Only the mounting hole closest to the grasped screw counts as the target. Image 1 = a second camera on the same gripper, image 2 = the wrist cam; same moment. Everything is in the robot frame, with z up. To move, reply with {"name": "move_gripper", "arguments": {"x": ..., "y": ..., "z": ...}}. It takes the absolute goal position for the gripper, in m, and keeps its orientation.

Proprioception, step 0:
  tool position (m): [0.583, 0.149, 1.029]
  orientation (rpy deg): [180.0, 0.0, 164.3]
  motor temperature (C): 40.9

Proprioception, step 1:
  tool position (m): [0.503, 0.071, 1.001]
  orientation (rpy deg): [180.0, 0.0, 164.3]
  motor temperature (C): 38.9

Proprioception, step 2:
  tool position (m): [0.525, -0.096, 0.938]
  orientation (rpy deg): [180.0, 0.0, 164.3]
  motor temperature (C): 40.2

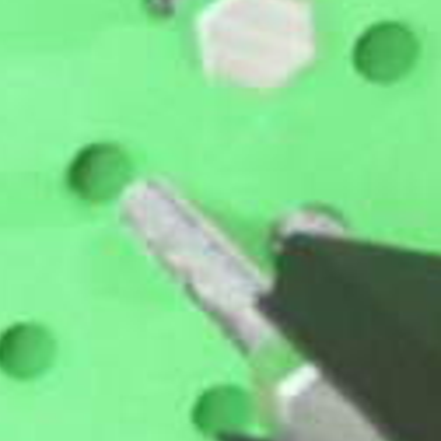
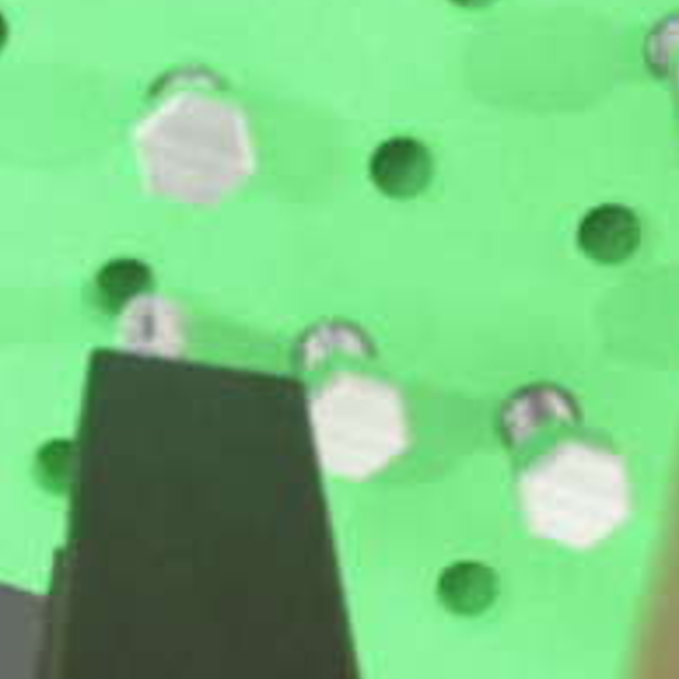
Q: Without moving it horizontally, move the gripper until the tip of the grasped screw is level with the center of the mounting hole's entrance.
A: {"name": "move_gripper", "arguments": {"x": 0.525, "y": -0.096, "z": 0.935}}
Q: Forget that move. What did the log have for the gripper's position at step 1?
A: [0.503, 0.071, 1.001]
